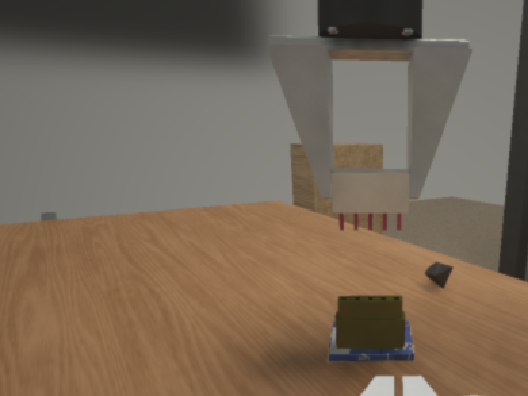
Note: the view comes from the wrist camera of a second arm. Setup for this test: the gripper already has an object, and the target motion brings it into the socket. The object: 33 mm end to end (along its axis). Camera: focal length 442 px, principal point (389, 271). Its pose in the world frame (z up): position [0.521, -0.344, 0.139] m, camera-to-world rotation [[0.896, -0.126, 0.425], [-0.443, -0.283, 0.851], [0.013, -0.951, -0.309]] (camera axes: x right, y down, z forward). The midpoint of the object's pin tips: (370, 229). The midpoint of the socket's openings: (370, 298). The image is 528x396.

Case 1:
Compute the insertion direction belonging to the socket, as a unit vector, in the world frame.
[0.06, 0.13, -0.99]

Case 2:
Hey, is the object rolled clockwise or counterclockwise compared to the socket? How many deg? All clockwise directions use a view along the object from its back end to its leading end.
0.0°

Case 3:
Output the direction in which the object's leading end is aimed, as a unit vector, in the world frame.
[0.06, 0.13, -0.99]

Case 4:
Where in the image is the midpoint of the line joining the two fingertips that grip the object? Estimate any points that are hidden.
(370, 198)

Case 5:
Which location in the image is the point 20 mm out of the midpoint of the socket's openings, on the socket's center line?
(370, 268)

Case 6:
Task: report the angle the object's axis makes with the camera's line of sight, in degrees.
69.1

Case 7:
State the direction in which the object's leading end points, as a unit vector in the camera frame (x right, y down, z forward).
[-0.02, 0.90, 0.44]

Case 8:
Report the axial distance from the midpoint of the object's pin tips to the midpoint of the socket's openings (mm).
44.5

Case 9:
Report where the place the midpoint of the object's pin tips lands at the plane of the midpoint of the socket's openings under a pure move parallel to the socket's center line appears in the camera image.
(370, 298)

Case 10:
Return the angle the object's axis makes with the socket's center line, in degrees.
0.1
